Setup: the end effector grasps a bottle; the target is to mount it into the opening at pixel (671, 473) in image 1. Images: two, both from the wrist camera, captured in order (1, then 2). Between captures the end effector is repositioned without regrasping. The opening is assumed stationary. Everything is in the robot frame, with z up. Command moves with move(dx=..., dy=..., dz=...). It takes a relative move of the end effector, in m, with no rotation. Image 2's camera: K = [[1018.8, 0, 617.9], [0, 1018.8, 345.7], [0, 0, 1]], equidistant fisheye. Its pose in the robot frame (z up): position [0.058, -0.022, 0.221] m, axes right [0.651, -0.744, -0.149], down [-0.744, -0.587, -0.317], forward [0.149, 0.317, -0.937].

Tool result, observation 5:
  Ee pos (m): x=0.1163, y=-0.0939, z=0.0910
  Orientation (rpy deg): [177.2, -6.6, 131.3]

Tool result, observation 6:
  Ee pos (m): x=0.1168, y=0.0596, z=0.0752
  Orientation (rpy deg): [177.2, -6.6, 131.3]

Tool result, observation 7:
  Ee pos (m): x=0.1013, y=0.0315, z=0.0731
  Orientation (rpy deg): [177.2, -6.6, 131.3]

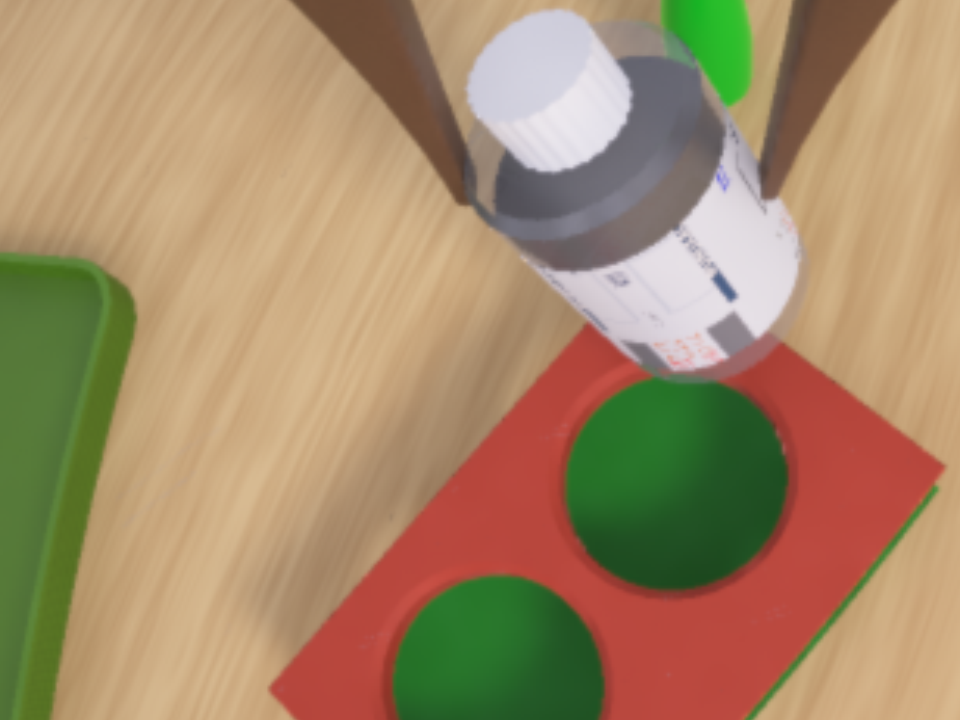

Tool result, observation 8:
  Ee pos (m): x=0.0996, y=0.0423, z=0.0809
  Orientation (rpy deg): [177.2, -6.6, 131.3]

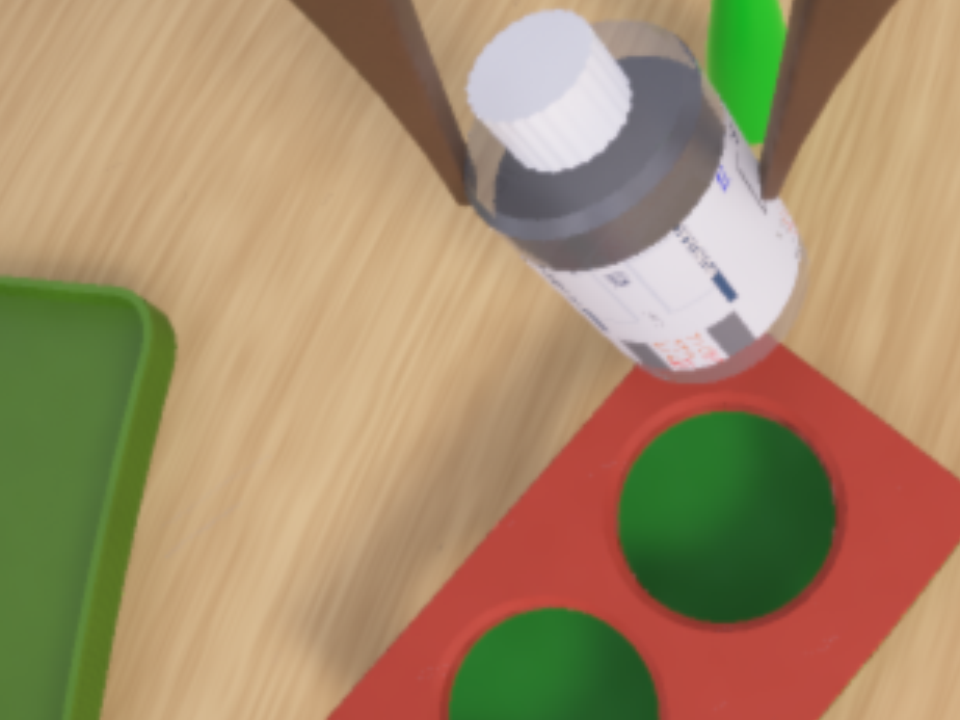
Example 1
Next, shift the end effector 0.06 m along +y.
move(dx=0.0000, dy=0.0600, dz=0.0000)
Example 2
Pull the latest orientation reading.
[177.2, -6.6, 131.3]
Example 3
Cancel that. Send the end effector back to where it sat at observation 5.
move(dx=0.0167, dy=-0.1362, dz=0.0101)
